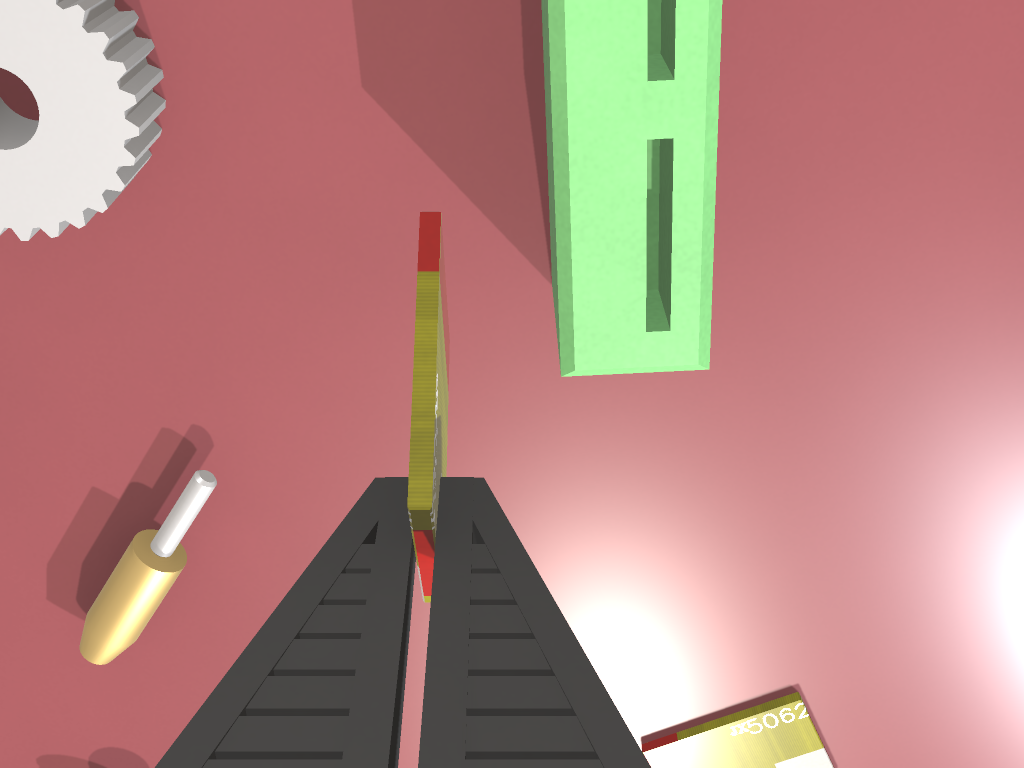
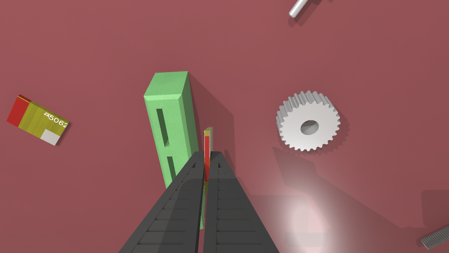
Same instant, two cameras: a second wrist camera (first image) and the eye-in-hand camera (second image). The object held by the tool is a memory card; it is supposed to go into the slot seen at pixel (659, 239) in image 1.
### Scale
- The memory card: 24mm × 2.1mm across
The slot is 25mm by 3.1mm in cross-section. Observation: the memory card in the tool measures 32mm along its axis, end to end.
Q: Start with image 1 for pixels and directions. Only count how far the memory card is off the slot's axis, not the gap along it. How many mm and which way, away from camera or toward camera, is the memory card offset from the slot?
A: 5.1 mm toward the camera.
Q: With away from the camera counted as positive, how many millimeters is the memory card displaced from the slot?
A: -5.1 mm
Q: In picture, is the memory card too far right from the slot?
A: No
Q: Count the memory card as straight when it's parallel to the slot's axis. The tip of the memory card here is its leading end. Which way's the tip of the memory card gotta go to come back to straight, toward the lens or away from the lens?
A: Away
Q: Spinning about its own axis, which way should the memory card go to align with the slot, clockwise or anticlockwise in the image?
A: It should go anticlockwise.
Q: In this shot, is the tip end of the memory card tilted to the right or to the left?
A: It's tilted to the right.
